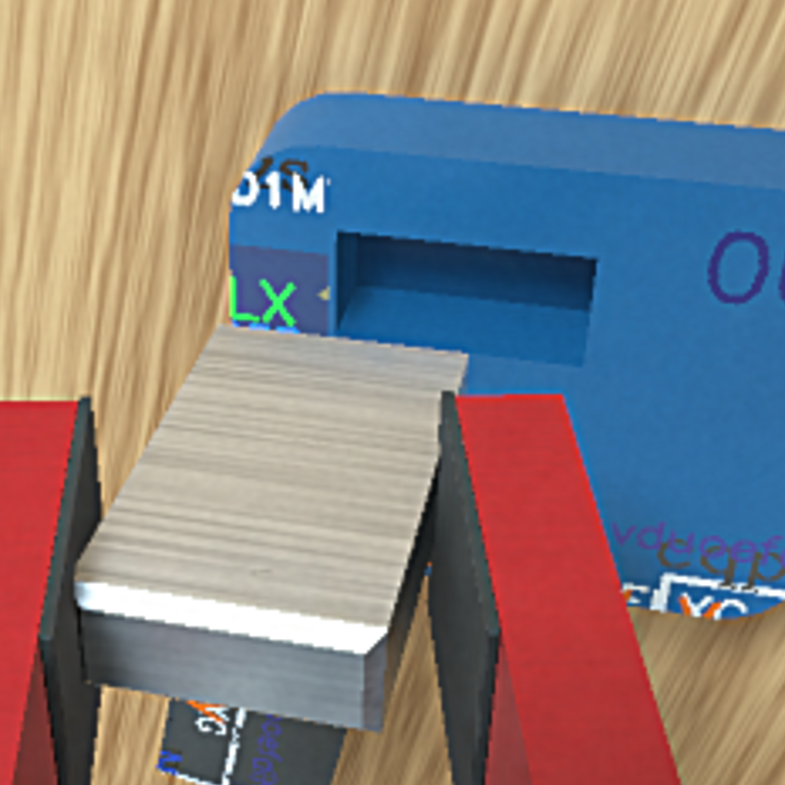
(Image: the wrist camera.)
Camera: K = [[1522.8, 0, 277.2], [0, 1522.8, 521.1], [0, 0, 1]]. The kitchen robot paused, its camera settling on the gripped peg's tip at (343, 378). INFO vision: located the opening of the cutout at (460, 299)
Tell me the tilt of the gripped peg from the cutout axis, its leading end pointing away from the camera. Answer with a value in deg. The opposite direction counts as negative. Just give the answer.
2
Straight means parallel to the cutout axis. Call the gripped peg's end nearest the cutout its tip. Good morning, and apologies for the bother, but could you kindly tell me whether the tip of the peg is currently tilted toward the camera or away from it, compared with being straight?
Away
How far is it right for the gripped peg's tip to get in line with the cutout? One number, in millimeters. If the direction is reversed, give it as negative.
8
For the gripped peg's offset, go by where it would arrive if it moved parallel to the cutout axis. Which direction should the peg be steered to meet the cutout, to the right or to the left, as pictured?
It should be steered to the right.
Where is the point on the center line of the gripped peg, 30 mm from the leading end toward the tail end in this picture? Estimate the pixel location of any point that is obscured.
(257, 580)
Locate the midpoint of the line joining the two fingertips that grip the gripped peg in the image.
(268, 504)
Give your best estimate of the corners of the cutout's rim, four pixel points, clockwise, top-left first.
(336, 230), (597, 258), (583, 367), (334, 337)
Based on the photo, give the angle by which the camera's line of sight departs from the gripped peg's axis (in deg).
32°
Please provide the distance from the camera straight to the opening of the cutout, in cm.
14.8 cm
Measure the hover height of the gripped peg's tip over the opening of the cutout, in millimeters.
17 mm
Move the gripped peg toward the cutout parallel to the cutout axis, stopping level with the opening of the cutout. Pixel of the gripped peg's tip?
(379, 287)
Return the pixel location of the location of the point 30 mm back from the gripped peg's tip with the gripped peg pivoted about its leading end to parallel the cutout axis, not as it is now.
(258, 595)
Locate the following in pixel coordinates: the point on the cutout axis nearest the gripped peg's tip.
(432, 392)
